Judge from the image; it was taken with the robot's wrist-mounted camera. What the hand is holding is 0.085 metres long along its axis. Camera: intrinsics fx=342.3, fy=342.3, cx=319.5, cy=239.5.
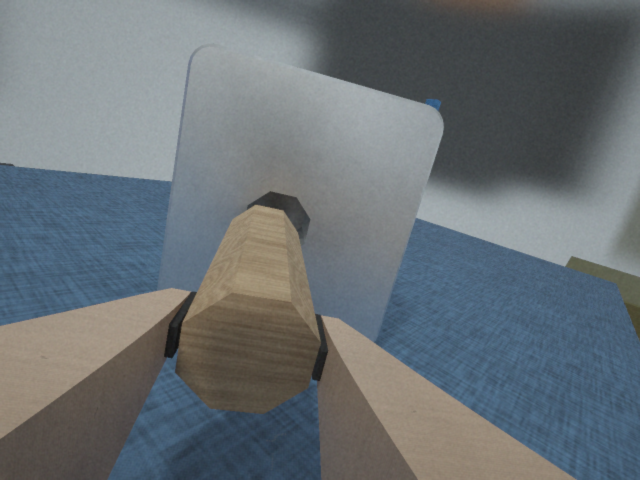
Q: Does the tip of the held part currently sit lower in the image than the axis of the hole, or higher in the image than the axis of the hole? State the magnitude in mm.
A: Lower, 4 mm
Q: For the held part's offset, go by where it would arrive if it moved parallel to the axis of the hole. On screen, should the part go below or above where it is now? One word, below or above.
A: above
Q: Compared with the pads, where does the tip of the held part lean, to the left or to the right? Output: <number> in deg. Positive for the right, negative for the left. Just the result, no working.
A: -3
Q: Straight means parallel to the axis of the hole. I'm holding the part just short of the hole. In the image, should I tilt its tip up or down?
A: Down
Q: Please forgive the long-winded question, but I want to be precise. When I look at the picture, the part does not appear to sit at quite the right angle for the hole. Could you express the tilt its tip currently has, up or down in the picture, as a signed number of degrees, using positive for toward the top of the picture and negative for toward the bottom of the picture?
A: +2°
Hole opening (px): (276, 224)
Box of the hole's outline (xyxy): [243, 192, 309, 256]
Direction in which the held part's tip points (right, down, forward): [-0.12, -0.31, 0.94]
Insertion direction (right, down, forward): [-0.09, -0.27, 0.96]
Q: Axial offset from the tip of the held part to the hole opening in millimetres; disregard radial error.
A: Hard to tell from nearly end-on: about 5 to 23 mm. A look from the side would help.
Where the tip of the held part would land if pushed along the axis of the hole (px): (264, 233)
